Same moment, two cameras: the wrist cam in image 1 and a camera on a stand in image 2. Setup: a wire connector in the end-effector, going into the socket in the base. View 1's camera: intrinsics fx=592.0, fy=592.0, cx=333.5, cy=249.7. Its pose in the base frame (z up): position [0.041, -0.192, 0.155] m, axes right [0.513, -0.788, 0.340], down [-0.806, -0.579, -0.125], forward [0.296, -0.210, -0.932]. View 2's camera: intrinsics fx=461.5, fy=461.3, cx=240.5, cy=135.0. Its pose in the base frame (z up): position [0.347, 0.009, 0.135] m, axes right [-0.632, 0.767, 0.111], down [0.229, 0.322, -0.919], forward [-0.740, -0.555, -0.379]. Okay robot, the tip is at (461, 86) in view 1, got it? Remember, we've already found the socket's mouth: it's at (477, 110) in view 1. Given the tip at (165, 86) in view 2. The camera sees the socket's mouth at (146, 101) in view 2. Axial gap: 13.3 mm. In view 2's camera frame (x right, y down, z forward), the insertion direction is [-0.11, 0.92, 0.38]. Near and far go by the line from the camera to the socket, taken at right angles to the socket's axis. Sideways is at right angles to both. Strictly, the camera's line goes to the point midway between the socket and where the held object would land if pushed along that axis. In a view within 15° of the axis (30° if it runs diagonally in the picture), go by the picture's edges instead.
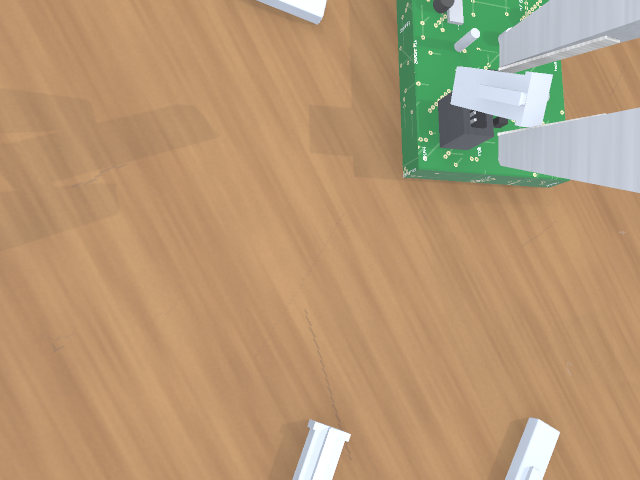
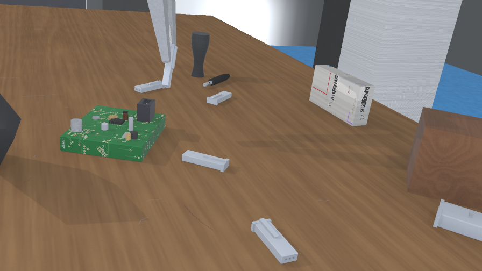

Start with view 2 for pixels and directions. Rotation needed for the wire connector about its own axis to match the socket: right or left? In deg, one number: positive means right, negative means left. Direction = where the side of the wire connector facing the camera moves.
-2
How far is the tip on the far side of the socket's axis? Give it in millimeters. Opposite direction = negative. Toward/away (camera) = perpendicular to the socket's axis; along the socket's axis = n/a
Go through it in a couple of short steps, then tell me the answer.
View 2: tip at (165, 86), socket at (146, 101)
View 1: tip at (461, 86), socket at (477, 110)
Let g be the gap along the axis, d the offset away from view 2's camera, and s the offset to the right in view 2
s ≈ 13.2 mm
In view 2 it looks 11.4 mm out along the axis: 0.94 g + 0.33 d - 0.01 s = 11.4
In view 1 it looks -7.2 mm across the axis (down is positive): 0.95 d - 0.31 s = -7.2
Solving: g = 13.4 mm, d = -3.3 mm
Final answer: -3.3
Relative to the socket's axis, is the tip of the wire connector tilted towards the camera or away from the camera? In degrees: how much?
towards, 27°
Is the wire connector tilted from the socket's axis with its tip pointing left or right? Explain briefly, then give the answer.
Tip at (165, 86)
20 mm back along its center line: (170, 58)
If it were straight, that would be at (167, 58)
The difference has a component of 3.0 px right
At about 1.45 px/mm, that's 3.0 / 1.45 = 2.1 mm
Its rear end leans asin(2.1 / 20) = 6° that way, so its tip points left
Final answer: left
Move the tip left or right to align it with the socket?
left
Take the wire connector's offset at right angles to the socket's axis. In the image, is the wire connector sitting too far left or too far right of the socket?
Right
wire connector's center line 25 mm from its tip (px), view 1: (522, 98)
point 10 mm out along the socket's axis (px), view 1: (500, 97)
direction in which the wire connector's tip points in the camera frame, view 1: [-0.32, -0.34, 0.88]
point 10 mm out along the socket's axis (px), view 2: (146, 88)
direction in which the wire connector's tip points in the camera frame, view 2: [-0.13, 0.99, -0.09]
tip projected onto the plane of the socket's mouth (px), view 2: (165, 104)
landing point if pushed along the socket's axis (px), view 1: (433, 105)
